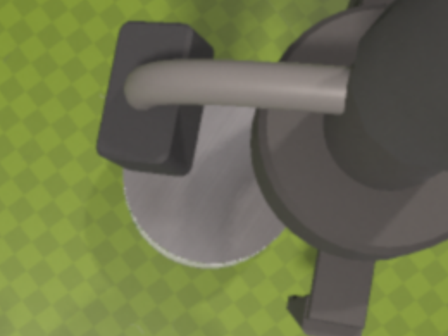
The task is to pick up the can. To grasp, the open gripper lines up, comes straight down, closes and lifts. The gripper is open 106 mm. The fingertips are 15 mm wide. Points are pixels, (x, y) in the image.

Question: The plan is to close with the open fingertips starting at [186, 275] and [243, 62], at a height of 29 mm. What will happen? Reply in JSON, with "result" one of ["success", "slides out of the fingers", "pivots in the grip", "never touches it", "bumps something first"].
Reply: {"result": "success"}
